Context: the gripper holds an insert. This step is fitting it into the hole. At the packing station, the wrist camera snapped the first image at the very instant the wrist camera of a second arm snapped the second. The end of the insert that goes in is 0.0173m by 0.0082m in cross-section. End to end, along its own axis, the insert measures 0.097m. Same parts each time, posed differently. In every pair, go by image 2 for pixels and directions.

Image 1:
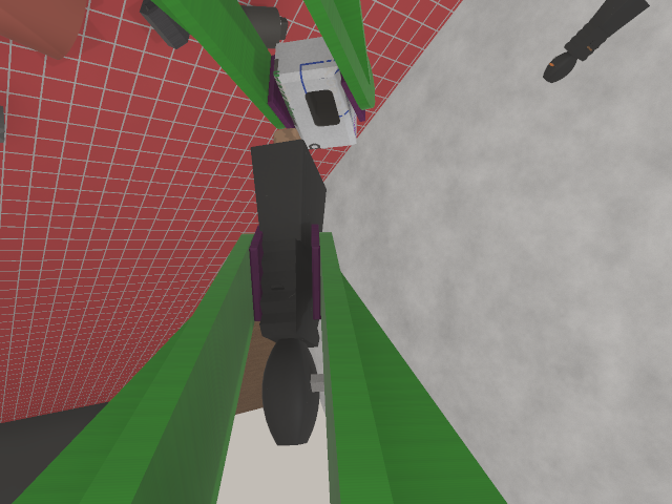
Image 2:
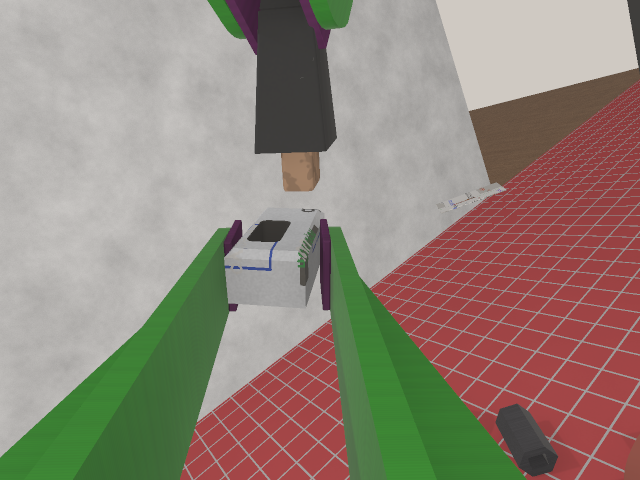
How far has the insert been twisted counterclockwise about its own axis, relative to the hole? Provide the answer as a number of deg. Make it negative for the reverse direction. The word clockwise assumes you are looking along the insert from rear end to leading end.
+0.9
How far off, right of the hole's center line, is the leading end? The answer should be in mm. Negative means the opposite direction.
+9.9
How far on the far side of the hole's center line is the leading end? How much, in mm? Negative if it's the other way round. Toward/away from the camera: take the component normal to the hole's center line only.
-4.1
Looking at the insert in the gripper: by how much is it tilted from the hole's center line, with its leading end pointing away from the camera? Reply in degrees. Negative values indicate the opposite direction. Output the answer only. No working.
-2.5
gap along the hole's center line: 14.6 mm

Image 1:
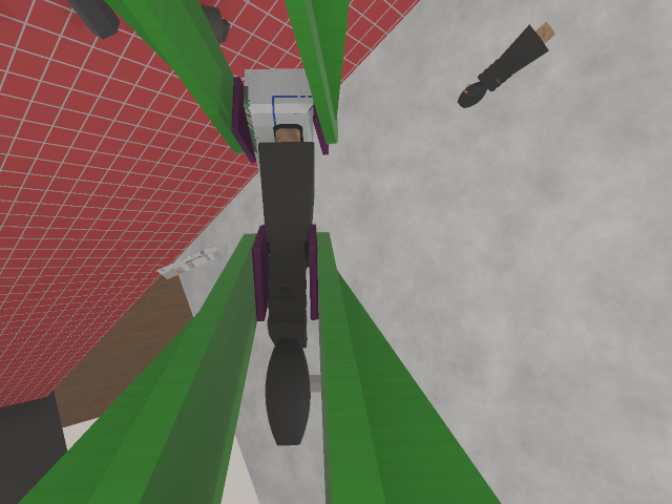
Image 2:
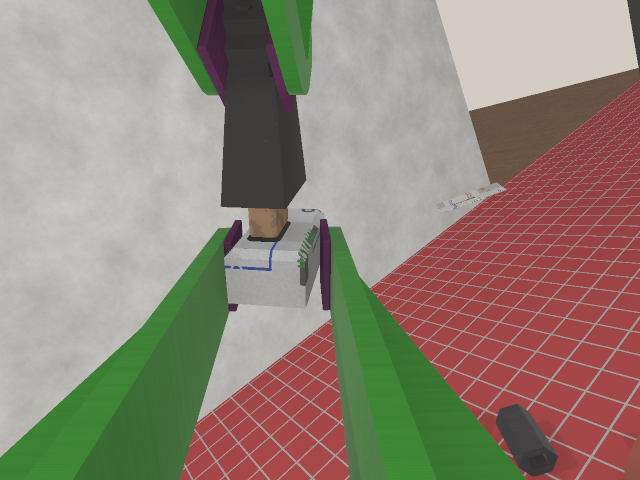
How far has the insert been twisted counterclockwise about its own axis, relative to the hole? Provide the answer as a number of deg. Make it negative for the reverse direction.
0.0
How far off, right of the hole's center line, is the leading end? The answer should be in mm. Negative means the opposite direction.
0.0
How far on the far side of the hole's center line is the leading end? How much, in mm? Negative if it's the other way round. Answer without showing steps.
0.0
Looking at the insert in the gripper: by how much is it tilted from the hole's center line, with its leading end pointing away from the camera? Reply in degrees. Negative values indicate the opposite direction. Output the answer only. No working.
0.0
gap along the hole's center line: 0.8 mm

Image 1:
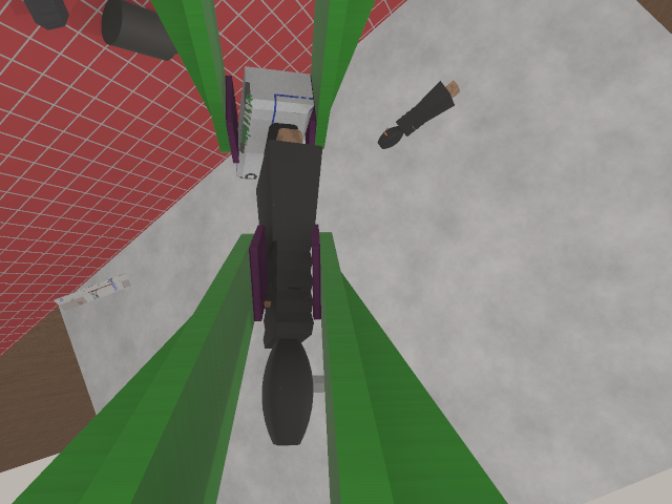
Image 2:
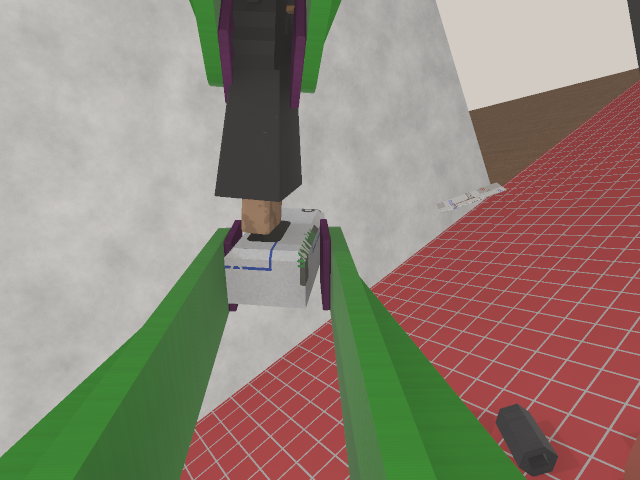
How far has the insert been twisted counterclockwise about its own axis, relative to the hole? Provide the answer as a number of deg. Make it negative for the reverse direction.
0.0
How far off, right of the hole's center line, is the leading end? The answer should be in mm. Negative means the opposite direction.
-2.3
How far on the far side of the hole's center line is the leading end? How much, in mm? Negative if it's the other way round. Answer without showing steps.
-1.4
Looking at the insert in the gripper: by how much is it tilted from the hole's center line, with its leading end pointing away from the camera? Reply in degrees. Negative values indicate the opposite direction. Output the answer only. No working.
-4.6
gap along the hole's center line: 1.8 mm
